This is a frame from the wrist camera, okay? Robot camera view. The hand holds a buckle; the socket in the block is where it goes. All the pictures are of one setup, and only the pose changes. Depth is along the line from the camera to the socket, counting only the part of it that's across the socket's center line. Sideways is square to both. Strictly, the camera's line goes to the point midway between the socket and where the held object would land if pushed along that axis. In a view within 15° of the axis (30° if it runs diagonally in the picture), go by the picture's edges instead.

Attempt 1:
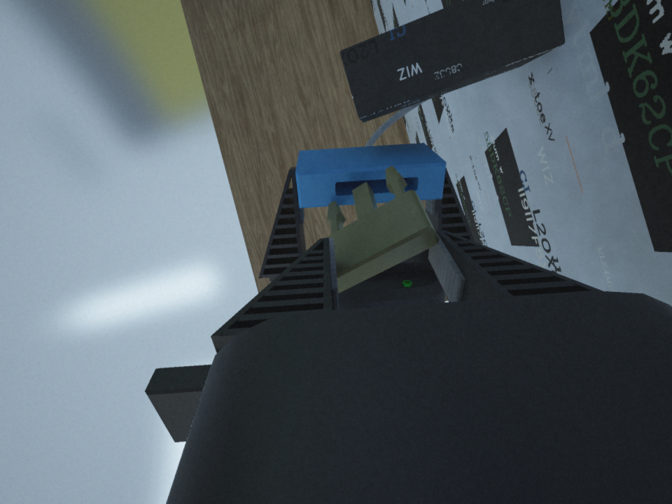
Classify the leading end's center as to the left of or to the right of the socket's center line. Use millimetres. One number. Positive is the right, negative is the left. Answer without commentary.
-6.4
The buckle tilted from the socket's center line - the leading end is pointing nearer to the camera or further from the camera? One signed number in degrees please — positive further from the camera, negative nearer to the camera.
-9.8
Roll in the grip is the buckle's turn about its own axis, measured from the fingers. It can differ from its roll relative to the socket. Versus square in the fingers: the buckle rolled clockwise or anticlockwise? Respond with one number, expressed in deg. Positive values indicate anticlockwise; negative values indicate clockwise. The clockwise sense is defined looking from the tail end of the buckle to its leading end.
31.1
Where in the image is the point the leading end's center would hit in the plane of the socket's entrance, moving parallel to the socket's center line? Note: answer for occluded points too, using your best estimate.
(361, 187)
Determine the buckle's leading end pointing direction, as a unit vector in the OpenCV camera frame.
[-0.07, -0.65, 0.75]

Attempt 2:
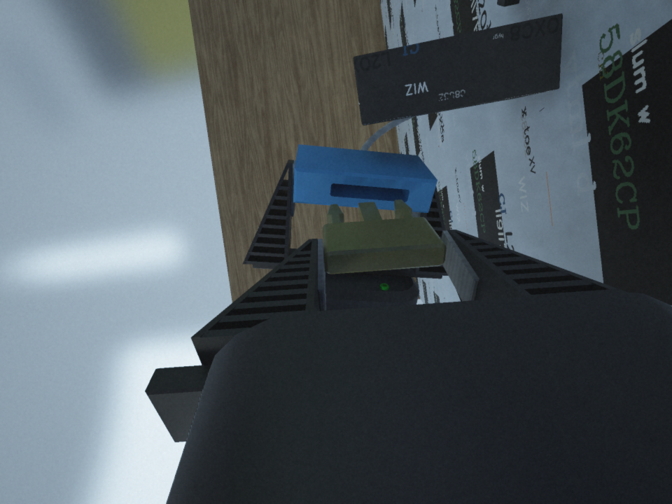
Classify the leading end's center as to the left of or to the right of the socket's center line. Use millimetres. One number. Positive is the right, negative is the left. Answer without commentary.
-3.5
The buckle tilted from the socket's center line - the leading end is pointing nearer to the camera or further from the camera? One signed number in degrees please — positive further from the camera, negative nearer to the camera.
4.6
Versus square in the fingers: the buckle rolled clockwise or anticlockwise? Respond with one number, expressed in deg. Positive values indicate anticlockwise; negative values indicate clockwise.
0.0
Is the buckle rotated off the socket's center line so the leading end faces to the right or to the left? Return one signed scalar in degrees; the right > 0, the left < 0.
-2.1
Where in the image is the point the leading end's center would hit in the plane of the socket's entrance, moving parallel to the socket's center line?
(364, 200)
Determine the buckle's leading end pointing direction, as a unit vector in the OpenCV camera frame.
[-0.06, -0.48, 0.88]

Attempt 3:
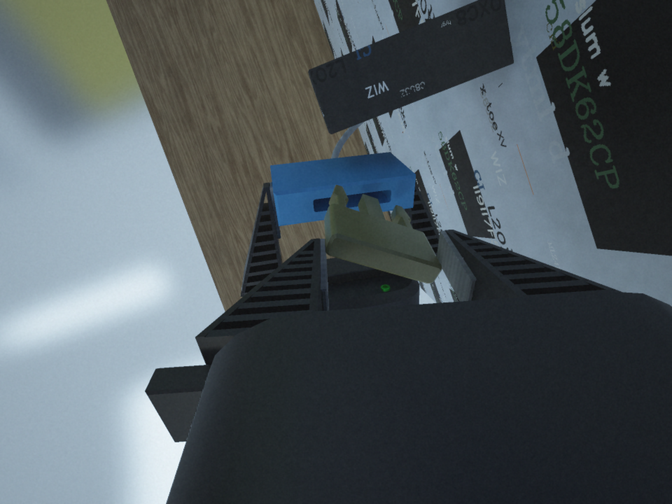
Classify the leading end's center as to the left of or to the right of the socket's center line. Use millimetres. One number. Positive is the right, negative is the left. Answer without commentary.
5.1
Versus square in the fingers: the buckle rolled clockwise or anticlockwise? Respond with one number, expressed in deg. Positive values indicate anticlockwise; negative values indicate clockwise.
-23.4
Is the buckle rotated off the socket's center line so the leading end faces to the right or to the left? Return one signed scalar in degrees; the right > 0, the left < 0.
8.8
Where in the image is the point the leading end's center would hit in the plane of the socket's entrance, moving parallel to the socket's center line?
(363, 195)
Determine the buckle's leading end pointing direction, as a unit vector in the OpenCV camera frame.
[-0.05, -0.54, 0.84]

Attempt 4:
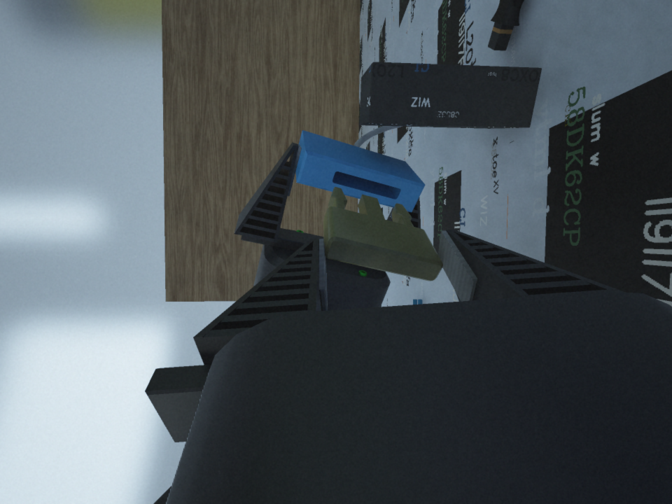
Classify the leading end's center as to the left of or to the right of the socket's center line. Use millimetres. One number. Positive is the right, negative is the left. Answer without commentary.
-3.1
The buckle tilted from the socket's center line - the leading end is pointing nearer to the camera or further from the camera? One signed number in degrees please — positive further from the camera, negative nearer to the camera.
3.5
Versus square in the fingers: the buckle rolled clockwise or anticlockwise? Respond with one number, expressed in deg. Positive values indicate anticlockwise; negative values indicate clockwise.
-19.5
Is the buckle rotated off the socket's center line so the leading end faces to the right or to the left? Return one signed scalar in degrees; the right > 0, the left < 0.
3.2
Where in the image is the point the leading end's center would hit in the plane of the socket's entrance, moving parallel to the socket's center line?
(357, 179)
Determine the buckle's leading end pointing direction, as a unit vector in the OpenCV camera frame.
[-0.05, -0.54, 0.84]

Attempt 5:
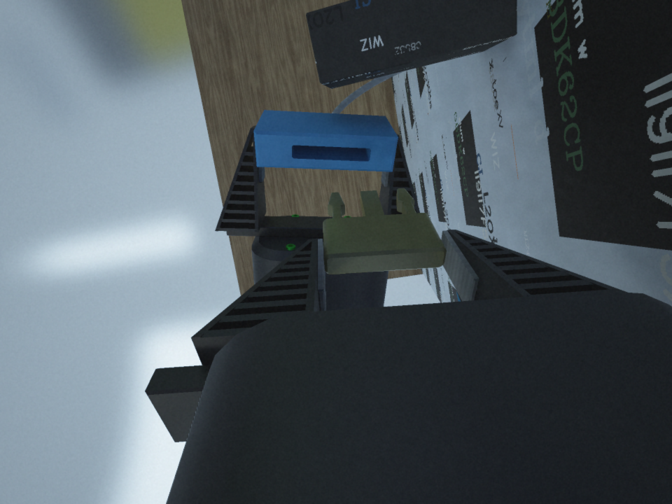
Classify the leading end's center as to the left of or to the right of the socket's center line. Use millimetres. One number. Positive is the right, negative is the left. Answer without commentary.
12.8
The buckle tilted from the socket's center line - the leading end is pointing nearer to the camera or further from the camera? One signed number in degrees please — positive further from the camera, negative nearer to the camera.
0.0
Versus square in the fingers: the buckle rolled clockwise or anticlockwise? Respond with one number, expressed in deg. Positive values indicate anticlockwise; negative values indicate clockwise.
0.0
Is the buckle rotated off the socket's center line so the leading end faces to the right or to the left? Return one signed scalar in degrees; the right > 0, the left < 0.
0.0
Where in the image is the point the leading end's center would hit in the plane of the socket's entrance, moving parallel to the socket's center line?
(363, 176)
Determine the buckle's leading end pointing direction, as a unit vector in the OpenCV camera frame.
[-0.04, -0.59, 0.80]

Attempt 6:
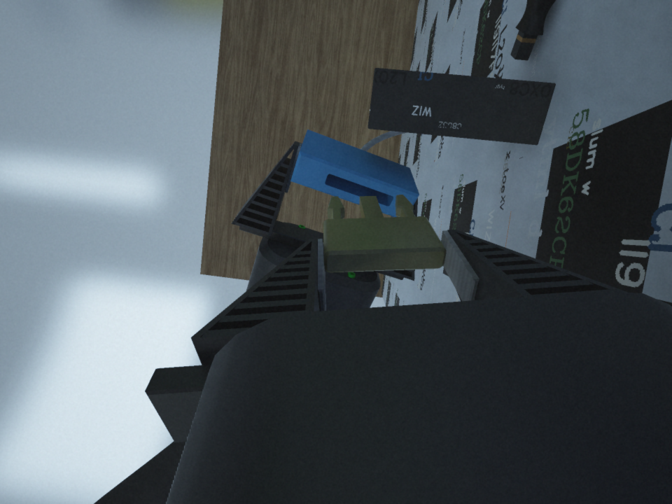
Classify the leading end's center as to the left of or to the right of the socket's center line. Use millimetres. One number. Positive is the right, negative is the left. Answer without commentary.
3.4
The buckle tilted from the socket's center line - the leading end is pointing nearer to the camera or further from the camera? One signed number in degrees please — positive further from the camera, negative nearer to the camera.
2.9
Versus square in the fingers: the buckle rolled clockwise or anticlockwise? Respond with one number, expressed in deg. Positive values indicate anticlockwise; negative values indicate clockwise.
-2.3
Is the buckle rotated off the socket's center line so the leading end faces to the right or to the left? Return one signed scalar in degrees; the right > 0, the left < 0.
-5.2
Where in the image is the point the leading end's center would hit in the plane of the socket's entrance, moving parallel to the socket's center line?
(365, 177)
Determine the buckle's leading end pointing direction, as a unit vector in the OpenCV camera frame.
[-0.05, -0.54, 0.84]

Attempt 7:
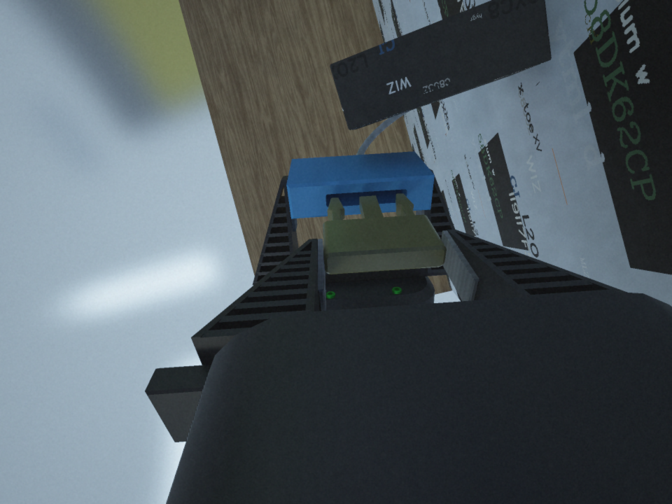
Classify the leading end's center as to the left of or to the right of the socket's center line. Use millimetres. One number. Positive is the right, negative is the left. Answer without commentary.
0.0
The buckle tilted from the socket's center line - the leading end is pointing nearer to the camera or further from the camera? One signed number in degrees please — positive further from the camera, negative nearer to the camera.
0.0
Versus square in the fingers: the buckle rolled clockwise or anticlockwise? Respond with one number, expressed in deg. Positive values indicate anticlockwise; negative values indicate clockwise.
0.0
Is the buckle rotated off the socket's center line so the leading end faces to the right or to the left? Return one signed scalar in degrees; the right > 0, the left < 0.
0.0
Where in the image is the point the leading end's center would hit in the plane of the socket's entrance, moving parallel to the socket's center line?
(366, 198)
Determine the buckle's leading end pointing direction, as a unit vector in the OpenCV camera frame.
[-0.05, -0.54, 0.84]

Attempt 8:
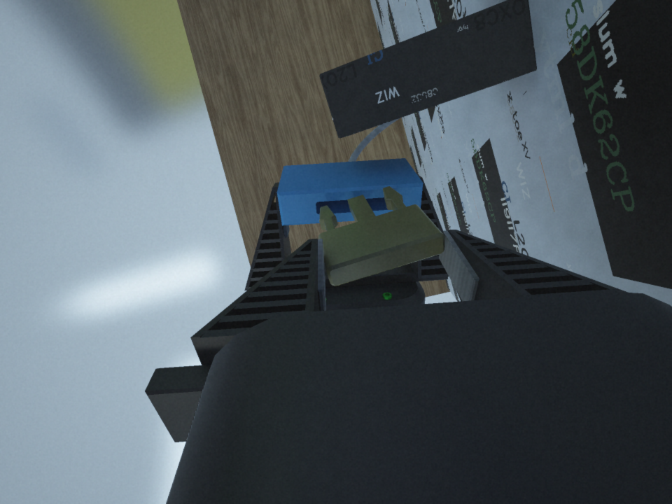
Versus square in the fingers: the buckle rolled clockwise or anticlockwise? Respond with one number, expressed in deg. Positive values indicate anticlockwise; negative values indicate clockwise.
11.4
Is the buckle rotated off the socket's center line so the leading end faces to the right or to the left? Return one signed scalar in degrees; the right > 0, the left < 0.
-6.6
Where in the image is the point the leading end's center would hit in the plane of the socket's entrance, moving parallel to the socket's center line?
(355, 198)
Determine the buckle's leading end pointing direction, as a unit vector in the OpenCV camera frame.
[-0.16, -0.53, 0.83]
